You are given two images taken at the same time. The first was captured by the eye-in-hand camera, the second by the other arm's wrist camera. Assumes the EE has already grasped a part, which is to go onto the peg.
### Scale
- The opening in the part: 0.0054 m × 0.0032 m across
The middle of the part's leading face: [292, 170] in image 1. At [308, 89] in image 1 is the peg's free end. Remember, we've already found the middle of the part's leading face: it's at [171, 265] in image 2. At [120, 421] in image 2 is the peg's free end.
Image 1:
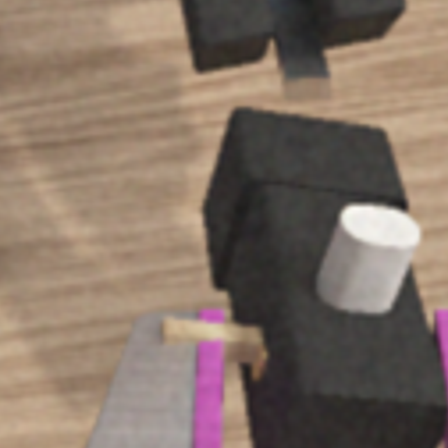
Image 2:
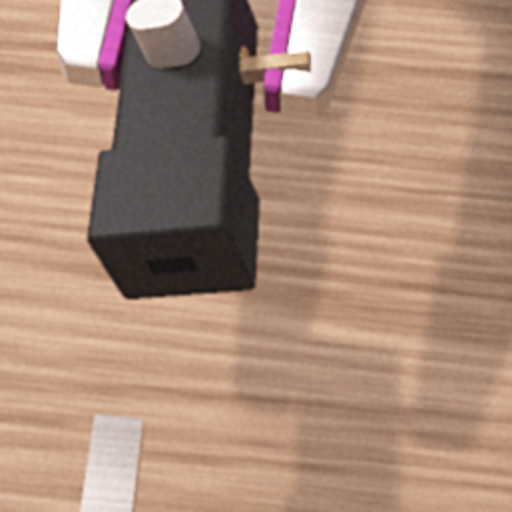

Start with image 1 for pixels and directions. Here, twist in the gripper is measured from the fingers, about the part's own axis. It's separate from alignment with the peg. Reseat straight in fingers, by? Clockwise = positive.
-15°
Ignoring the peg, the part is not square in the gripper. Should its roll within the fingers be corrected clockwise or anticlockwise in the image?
Anticlockwise
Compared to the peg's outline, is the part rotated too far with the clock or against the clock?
with
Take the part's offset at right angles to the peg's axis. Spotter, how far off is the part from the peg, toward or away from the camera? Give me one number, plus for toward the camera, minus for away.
+2.6 mm
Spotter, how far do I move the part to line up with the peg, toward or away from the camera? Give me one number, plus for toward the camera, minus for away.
-2.6 mm
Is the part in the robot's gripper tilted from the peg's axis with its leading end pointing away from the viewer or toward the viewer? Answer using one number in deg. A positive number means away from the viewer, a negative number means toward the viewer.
-2
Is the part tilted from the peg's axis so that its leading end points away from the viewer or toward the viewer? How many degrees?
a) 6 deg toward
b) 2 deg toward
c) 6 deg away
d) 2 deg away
b
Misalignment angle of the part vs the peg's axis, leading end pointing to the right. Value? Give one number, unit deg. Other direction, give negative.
-1
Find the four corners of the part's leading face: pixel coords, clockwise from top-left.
[232, 102], [389, 126], [348, 232], [198, 213]
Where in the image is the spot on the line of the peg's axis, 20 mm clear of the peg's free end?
[332, 199]
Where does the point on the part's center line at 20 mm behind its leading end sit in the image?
[322, 306]
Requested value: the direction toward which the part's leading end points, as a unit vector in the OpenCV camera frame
[-0.11, -0.67, 0.74]
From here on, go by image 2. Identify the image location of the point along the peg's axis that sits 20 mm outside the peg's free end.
[142, 252]
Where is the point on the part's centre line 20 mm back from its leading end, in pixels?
[185, 119]
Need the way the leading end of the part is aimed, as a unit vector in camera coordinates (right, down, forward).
[-0.09, 0.73, -0.67]
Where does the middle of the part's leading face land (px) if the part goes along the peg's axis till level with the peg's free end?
[153, 417]
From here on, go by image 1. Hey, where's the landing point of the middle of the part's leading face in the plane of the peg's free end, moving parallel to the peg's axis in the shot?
[274, 76]
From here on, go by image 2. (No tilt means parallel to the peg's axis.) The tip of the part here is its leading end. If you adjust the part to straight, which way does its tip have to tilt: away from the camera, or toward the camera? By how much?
Away from the camera, 2 degrees
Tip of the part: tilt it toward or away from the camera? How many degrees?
Away, 2°
